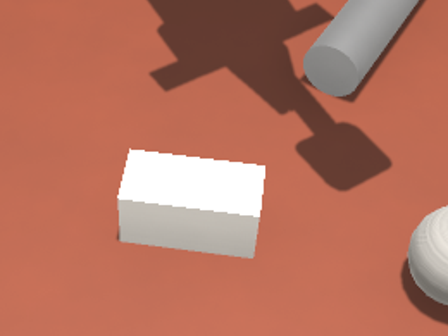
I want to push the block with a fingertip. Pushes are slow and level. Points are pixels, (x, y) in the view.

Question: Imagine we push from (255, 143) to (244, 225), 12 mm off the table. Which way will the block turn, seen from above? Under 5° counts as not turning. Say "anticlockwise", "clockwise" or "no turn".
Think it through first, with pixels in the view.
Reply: In the view, it goes mostly down.
The center of mass is at (191, 204). Projected to the push's height, it's at (191, 212).
The push's line passes right of the center of mass.
Pushing down, right of the center of mass, turns it clockwise.
Answer: clockwise
